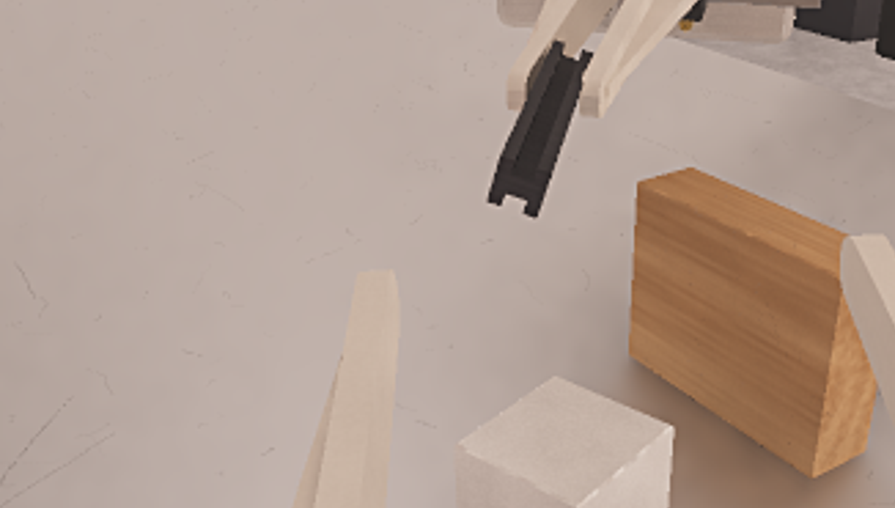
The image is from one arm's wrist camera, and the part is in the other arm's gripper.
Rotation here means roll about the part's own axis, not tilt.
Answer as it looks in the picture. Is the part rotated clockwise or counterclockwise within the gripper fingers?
Clockwise

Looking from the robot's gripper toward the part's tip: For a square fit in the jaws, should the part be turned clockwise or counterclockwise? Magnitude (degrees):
17.2 degrees clockwise

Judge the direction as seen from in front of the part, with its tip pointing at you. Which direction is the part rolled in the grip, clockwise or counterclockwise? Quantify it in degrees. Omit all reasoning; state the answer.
17.2 degrees clockwise
